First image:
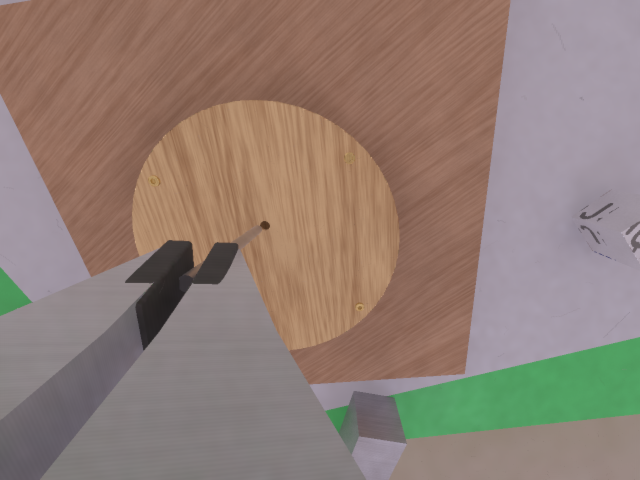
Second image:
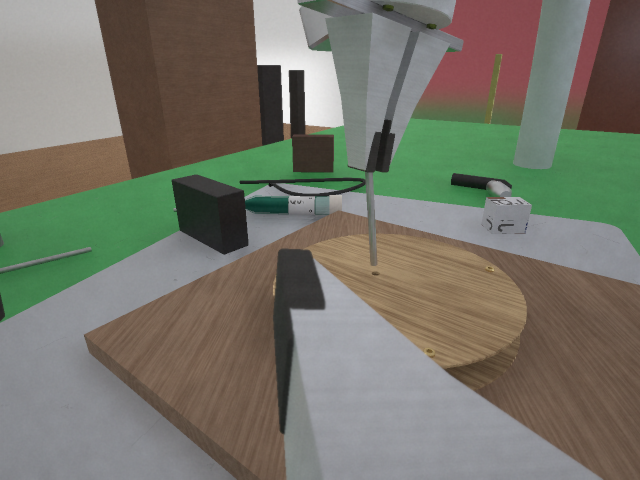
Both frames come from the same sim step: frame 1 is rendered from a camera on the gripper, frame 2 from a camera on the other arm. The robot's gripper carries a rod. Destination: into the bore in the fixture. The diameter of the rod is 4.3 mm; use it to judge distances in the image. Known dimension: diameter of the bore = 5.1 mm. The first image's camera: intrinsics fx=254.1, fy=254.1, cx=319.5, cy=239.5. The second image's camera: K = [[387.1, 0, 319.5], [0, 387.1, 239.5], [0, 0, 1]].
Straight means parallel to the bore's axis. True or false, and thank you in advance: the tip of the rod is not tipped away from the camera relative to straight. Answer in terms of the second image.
True
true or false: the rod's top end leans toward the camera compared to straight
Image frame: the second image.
false
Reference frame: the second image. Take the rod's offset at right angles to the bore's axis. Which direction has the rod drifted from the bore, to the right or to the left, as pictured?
It has drifted to the left.
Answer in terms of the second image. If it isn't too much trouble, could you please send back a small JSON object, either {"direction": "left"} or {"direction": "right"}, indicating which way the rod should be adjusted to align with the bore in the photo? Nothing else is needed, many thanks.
{"direction": "right"}
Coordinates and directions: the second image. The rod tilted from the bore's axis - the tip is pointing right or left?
Right
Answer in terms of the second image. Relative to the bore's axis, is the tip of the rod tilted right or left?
Right
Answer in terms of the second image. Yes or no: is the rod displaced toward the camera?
Yes
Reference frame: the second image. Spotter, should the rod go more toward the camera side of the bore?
No
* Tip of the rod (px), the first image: (257, 229)
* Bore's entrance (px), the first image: (265, 225)
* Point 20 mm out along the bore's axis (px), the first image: (255, 239)
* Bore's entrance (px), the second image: (375, 273)
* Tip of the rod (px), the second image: (374, 264)
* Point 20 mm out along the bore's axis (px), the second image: (377, 243)
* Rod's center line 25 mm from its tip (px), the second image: (371, 224)
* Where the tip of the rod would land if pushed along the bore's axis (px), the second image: (373, 274)
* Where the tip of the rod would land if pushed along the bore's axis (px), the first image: (260, 225)
